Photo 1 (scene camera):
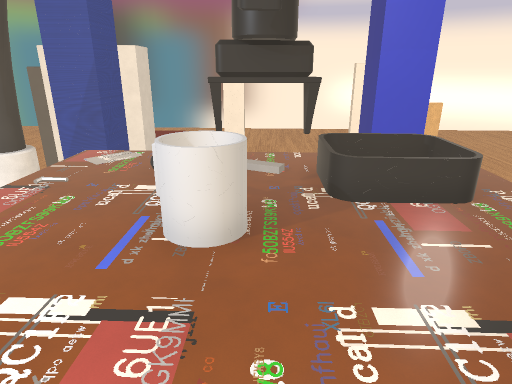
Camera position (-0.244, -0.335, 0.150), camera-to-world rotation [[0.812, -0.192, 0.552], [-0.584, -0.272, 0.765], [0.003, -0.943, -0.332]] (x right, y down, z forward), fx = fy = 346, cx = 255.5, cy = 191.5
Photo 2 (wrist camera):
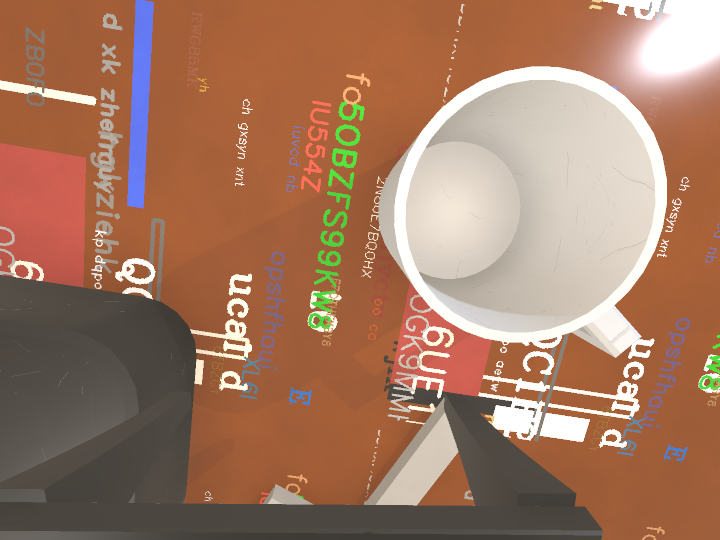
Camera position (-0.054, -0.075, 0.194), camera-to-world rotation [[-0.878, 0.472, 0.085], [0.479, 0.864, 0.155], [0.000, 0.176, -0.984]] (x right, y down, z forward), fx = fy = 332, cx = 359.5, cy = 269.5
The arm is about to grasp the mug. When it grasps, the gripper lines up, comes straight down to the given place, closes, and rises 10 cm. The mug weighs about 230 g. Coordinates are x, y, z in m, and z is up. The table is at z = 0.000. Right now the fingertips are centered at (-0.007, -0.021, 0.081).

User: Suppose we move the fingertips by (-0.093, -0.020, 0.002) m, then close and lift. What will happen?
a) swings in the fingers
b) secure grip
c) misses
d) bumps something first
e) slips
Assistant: b
